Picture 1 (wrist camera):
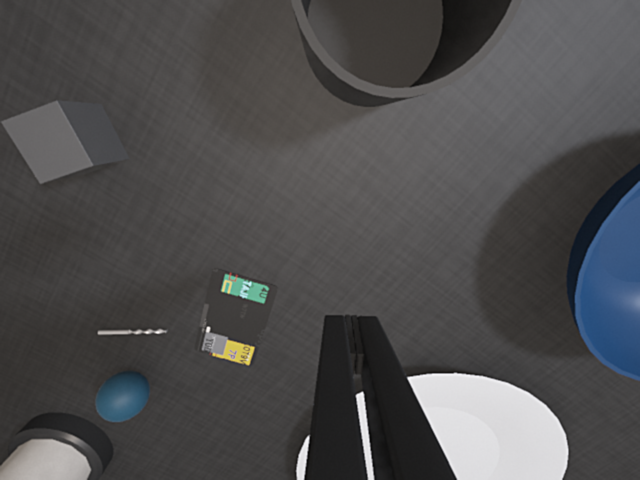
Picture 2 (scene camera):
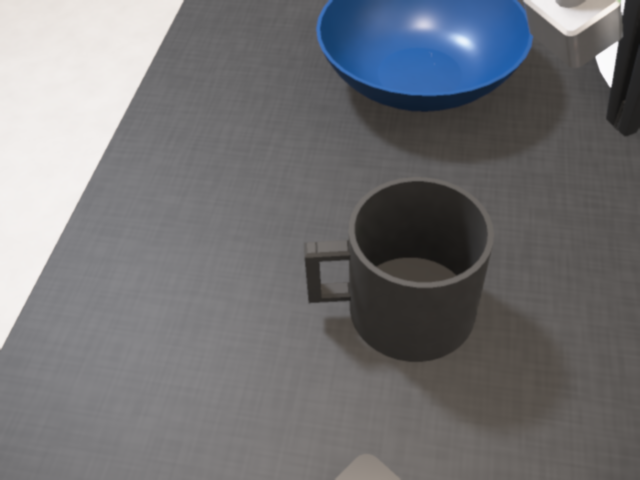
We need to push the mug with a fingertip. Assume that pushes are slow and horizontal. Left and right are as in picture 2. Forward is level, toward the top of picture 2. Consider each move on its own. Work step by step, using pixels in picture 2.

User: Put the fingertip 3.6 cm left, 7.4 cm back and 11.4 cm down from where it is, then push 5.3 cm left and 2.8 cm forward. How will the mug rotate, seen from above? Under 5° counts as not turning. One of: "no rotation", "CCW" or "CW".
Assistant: Center of mass: (406, 277)
Path: (542, 345) to (452, 310)
Looking along the push, its line passes 0.1 cm right of the center of mass.
That leaves almost no lever to turn it.
Answer: no rotation

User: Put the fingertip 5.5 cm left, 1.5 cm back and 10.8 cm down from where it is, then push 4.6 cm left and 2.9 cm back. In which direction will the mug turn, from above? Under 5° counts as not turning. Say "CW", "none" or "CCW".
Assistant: Center of mass: (406, 277)
Path: (499, 265) to (435, 302)
Looking along the push, its line passes 2.0 cm left of the center of mass.
Pushing on the left turns it clockwise.
Answer: CW
